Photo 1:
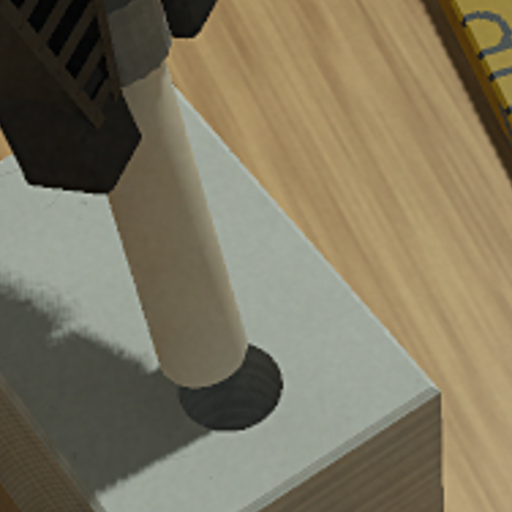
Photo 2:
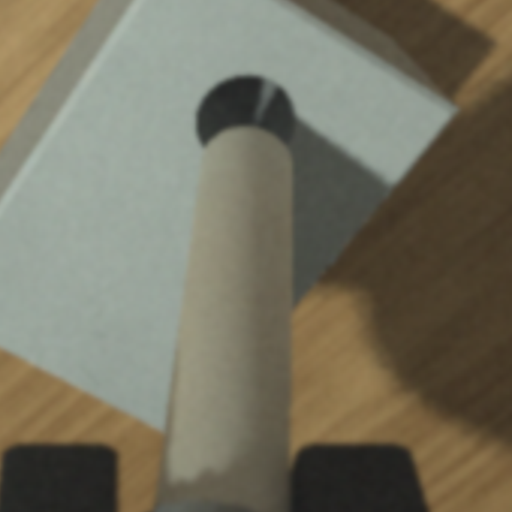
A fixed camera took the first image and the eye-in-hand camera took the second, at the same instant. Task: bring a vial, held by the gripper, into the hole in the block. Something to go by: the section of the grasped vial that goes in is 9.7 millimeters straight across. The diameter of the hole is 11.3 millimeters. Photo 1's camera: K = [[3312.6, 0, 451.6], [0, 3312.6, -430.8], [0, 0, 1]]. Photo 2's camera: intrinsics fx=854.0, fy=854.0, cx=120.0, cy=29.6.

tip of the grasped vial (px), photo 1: [205, 359]
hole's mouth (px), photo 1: [230, 386]
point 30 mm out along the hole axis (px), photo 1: [214, 218]
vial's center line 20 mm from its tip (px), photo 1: [161, 213]
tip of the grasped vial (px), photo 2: [247, 158]
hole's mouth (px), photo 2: [245, 121]
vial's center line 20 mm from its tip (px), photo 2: [236, 307]
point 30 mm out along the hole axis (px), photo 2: [299, 279]
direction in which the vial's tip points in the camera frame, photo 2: [0.17, -0.54, 0.82]
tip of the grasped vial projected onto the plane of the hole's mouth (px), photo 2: [242, 144]
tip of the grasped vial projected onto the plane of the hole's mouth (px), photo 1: [207, 377]
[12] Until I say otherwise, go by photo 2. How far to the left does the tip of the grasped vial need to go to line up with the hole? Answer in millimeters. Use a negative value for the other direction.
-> -1.1
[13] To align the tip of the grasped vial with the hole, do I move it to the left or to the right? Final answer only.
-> right
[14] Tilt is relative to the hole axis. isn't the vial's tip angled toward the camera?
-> yes
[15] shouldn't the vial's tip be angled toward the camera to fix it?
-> no
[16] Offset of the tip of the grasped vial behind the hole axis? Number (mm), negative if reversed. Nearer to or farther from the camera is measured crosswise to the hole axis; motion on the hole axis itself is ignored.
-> 2.5
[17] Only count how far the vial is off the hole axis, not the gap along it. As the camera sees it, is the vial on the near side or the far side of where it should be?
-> the far side
